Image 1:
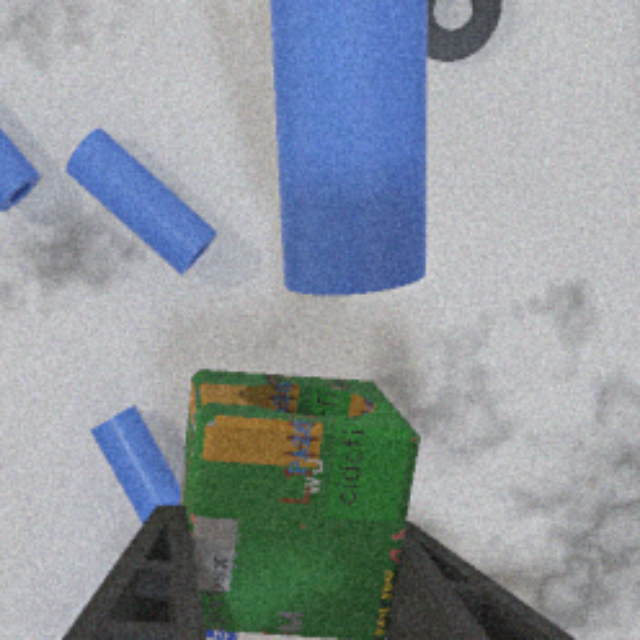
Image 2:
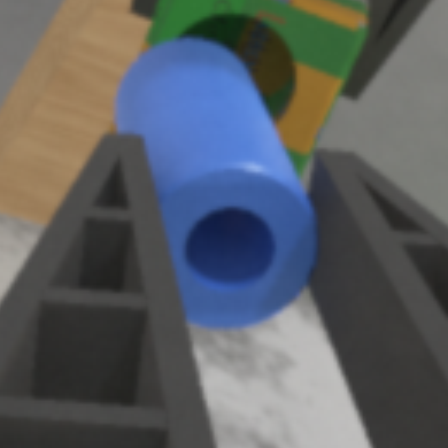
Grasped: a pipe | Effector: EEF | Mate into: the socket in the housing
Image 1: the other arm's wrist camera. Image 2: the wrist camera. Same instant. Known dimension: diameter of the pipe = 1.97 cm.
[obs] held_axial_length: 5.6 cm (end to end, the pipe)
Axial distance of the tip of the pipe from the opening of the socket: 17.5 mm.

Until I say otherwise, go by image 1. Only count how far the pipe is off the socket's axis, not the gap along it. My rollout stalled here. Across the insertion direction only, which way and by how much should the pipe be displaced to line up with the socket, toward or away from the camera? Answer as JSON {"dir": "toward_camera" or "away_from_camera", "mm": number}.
{"dir": "toward_camera", "mm": 2.0}
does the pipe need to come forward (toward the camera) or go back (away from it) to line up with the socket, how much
forward, 2.0 mm
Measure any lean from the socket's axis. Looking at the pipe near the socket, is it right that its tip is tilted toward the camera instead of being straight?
No
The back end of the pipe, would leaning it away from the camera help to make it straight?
Yes
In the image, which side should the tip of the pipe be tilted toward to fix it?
Left
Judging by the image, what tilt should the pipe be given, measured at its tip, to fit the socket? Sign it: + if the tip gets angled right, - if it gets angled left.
-10°
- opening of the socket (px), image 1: (306, 399)
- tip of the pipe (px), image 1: (354, 278)
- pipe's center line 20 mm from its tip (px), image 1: (350, 127)
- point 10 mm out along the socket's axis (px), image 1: (315, 330)
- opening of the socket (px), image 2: (229, 79)
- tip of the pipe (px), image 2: (184, 107)
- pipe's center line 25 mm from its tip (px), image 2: (202, 162)
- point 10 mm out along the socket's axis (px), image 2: (223, 97)
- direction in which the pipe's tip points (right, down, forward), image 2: [0.04, -0.41, 0.91]
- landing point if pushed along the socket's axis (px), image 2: (197, 75)
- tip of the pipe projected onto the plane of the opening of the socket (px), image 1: (336, 400)
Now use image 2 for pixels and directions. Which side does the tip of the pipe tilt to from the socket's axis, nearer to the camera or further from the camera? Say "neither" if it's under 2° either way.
further
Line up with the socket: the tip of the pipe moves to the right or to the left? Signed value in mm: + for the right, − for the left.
4.6
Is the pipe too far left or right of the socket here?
left
